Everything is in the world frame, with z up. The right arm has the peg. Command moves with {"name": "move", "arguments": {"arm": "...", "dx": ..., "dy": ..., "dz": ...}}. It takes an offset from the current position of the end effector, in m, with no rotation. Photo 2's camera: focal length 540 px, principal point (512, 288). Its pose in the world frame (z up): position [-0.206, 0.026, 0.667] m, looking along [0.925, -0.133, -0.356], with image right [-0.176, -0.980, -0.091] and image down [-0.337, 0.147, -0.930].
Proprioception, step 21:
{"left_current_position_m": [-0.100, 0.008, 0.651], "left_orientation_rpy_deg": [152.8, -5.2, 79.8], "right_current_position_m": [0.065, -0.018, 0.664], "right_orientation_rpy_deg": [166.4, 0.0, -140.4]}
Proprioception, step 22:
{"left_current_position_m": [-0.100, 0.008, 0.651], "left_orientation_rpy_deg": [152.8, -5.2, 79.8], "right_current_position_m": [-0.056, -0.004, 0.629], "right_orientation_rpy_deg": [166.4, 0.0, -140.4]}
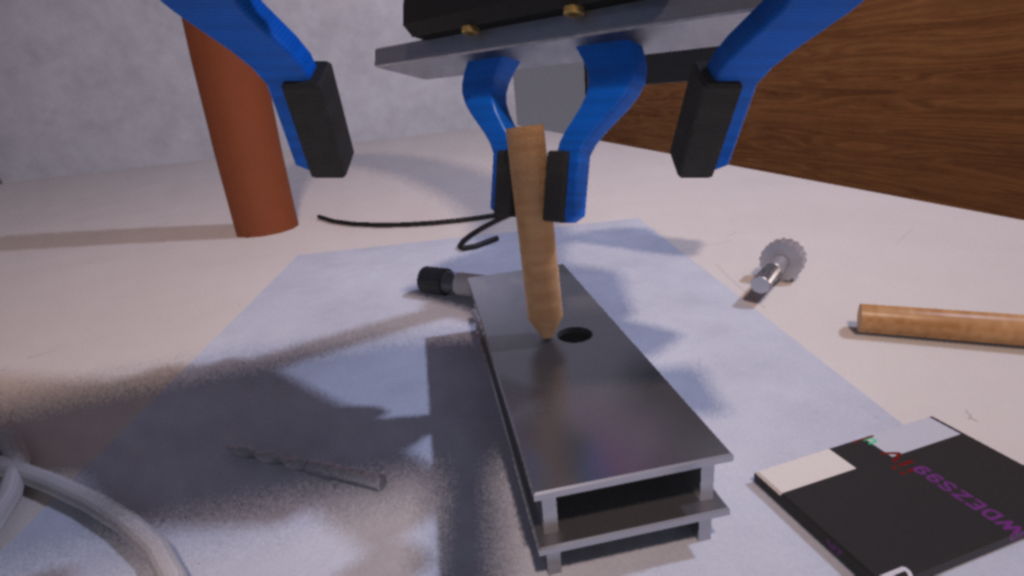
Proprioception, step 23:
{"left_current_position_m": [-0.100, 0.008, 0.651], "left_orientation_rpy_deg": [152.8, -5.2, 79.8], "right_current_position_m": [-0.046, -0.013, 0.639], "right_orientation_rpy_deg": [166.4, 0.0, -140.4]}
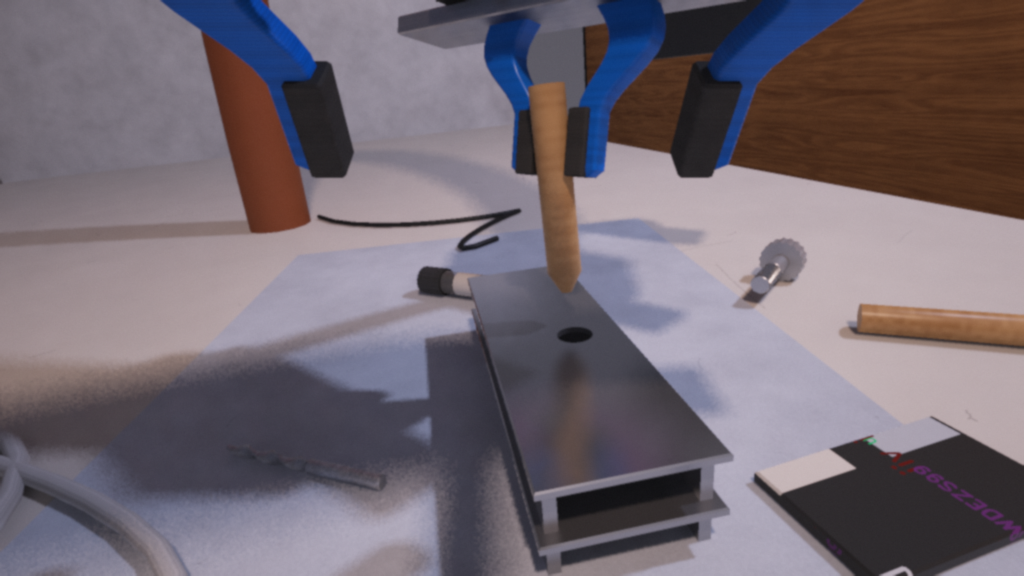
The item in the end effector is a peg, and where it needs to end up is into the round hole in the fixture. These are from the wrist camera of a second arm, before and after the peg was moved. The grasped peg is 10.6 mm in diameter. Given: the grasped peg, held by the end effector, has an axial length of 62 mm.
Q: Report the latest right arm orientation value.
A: [166.4, 0.0, -140.4]
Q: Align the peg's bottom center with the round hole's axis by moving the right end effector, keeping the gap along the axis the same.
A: {"name": "move", "arguments": {"arm": "right", "dx": -0.009, "dy": 0.001, "dz": 0.000}}
